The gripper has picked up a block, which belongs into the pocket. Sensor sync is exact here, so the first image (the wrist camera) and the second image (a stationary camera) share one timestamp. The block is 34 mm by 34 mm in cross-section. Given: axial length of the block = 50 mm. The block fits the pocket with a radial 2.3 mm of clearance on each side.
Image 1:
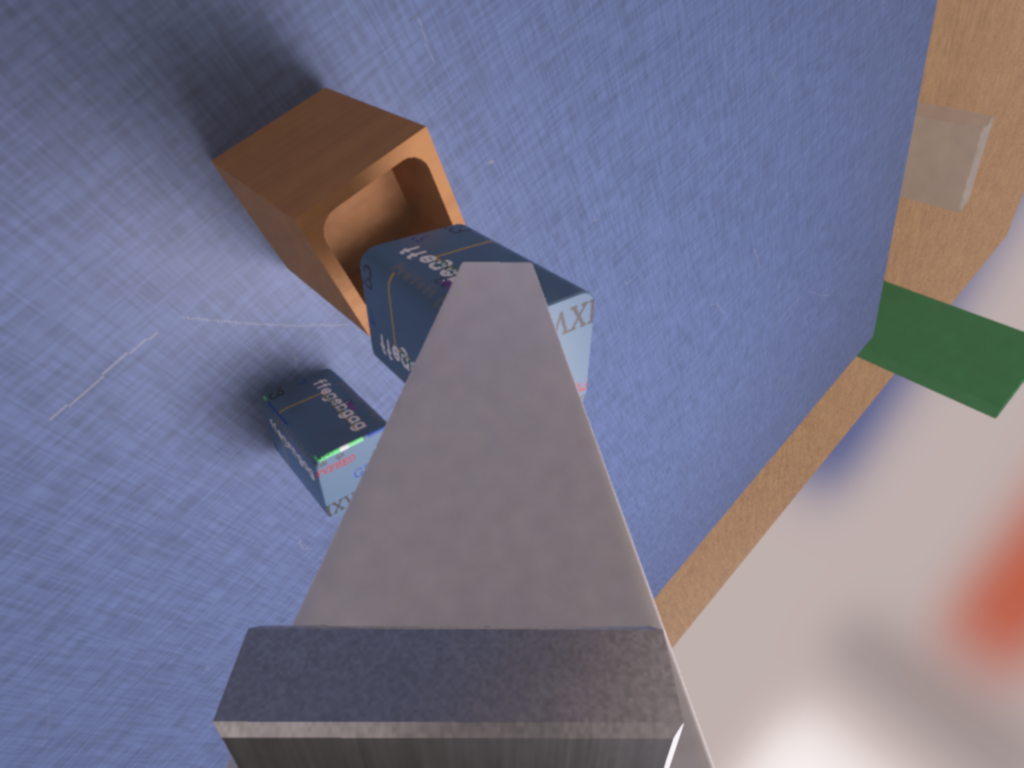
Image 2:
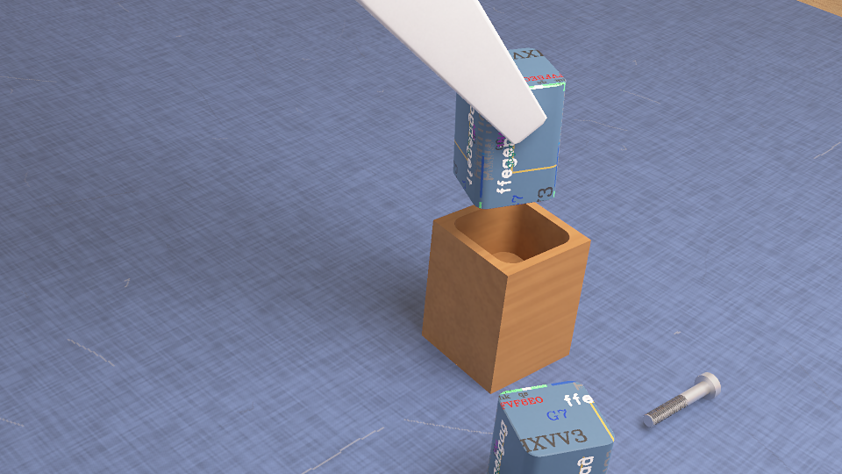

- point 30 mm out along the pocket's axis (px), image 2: [520, 168]
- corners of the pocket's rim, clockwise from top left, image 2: [447, 221], [514, 196], [576, 238], [508, 267]
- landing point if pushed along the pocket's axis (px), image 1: [372, 259]
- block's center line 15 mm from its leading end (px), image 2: [505, 150]
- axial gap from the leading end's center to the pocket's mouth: 26.7 mm
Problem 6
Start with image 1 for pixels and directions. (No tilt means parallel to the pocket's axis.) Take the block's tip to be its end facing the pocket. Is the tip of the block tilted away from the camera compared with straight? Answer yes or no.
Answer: yes
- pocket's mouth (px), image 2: [511, 230]
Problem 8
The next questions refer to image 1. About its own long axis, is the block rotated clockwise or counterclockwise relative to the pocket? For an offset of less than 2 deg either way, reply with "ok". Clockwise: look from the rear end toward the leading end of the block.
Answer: clockwise
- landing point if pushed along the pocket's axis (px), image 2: [495, 238]
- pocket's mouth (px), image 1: [396, 237]
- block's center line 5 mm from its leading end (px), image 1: [431, 299]
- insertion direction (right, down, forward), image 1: [-0.65, -0.47, 0.60]
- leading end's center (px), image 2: [503, 183]
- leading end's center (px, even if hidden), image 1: [421, 292]
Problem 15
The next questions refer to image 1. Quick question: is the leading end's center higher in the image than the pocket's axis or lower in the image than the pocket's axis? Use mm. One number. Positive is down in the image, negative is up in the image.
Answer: 9.4
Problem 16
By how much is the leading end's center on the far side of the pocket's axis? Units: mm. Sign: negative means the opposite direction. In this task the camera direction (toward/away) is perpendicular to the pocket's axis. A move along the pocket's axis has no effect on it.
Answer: -3.4
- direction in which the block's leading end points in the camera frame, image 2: [-0.02, 0.83, 0.55]
